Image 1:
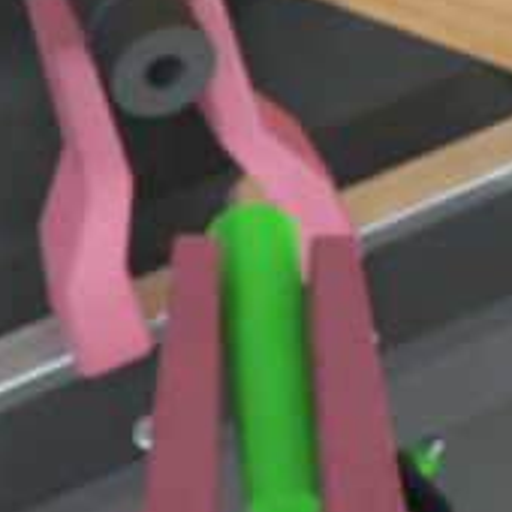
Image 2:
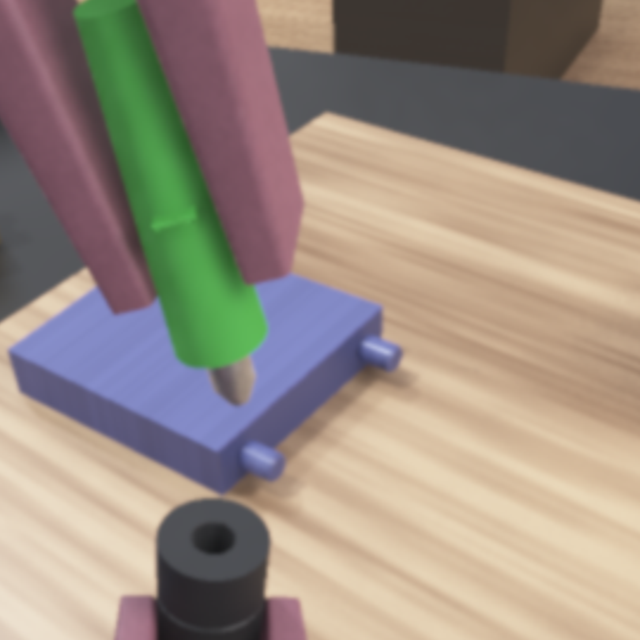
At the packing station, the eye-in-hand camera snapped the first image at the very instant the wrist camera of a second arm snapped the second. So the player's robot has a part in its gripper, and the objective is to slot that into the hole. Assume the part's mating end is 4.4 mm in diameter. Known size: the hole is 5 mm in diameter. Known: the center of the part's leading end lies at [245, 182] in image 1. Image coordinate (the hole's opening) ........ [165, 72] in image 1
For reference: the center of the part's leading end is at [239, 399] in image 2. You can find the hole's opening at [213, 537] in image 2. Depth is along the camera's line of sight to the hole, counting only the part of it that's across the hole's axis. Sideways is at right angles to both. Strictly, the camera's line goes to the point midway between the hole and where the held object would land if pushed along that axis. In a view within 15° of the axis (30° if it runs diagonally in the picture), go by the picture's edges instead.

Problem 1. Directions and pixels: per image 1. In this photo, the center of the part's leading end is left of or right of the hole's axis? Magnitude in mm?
right, 2 mm
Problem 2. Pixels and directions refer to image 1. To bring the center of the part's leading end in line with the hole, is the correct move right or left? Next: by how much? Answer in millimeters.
left, 2 mm
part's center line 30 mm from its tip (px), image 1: [274, 426]
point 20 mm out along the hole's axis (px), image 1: [230, 191]
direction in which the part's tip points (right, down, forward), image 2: [0.29, 0.69, 0.66]
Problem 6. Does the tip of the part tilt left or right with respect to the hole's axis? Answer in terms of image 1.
right
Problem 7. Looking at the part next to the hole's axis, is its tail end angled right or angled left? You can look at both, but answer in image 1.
left
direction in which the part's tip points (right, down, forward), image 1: [-0.05, -0.71, 0.70]
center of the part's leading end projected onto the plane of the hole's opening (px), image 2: [230, 538]
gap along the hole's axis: 20 mm
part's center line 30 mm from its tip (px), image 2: [147, 105]
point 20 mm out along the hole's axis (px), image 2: [221, 395]
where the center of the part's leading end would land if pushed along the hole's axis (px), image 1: [180, 67]
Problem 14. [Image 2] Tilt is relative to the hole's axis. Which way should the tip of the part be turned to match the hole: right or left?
Left
